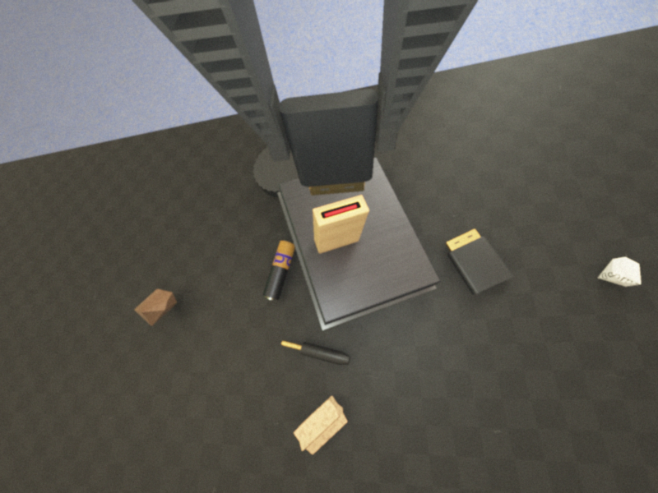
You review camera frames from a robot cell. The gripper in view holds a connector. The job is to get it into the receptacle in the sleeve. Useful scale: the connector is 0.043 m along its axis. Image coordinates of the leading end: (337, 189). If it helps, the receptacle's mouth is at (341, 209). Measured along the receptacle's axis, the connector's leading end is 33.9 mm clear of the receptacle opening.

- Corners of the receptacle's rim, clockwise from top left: (319, 212), (358, 200), (362, 207), (322, 219)
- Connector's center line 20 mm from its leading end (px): (333, 157)
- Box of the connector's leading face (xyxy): [310, 183, 364, 196]
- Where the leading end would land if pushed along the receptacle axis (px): (333, 222)
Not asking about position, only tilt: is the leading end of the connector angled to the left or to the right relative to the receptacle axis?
Right
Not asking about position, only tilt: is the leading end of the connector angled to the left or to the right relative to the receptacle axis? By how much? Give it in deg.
8 degrees right
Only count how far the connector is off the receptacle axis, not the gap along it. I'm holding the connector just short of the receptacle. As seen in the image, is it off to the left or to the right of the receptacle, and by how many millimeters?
To the left, 3.3 mm
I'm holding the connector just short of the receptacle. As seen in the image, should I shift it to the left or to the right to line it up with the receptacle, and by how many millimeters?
To the right, 3.3 mm
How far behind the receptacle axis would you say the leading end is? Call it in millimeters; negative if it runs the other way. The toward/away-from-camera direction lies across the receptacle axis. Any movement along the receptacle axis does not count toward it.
-9.1
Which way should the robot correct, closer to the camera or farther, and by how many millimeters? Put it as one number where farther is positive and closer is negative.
+9.1 mm
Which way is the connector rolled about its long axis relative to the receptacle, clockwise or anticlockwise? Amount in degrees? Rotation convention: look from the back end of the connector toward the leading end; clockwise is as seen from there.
18 degrees clockwise
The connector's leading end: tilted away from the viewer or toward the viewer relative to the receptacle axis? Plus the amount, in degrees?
4 degrees toward
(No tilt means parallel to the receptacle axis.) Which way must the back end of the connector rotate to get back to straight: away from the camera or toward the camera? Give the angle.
Toward the camera, 4°
